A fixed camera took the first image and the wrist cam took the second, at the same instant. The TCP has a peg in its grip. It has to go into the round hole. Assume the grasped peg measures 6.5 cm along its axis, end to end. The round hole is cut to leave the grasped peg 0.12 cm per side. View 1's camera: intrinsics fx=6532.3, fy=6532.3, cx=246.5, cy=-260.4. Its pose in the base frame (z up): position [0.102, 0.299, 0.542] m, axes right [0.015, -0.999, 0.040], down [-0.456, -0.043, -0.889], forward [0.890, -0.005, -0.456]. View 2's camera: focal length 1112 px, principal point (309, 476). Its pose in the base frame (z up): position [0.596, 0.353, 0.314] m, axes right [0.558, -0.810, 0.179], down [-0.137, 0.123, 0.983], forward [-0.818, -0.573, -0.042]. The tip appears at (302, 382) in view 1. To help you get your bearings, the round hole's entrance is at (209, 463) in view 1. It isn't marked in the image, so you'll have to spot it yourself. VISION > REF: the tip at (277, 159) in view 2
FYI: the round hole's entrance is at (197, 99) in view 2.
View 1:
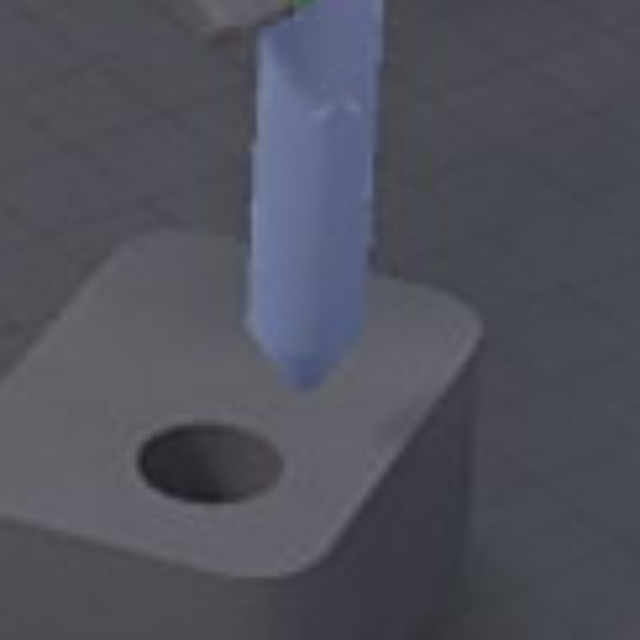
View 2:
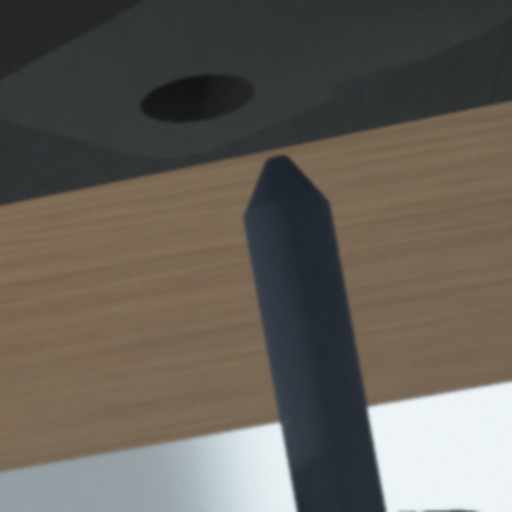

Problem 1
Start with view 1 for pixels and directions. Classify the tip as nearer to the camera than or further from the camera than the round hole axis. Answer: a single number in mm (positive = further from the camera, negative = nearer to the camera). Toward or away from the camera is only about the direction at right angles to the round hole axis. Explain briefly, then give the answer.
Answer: View 1: tip at (302, 382), round hole at (209, 463)
View 2: tip at (277, 159), round hole at (197, 99)
Let g be the gap along the axis, d the offset away from view 1's camera, and s the offset to the right in view 1
s ≈ 6.6 mm
In view 1 it looks 6.3 mm out along the axis: 0.83 g + 0.55 d = 6.3
In view 2 it looks 6.6 mm out along the axis: 0.93 g - 0.31 d + 0.2 s = 6.6
Solving: g = 6.3 mm, d = 1.9 mm
Answer: +1.9
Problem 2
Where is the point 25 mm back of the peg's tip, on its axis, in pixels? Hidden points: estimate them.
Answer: (317, 90)
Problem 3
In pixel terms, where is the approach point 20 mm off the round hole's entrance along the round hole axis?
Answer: (220, 233)
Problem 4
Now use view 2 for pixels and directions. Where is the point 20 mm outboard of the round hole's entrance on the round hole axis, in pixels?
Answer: (234, 305)
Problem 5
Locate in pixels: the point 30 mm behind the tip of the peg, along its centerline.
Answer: (332, 464)
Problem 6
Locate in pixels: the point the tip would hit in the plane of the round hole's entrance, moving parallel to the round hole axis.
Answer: (265, 96)
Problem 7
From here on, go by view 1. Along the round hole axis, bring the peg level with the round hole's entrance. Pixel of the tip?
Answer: (298, 453)
